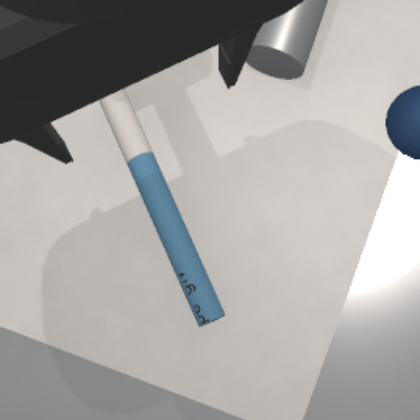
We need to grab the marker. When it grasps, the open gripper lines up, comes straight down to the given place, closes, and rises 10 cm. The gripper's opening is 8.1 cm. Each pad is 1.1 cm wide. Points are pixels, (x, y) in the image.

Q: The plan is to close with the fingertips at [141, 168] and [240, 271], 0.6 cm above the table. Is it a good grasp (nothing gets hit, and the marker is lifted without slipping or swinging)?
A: No
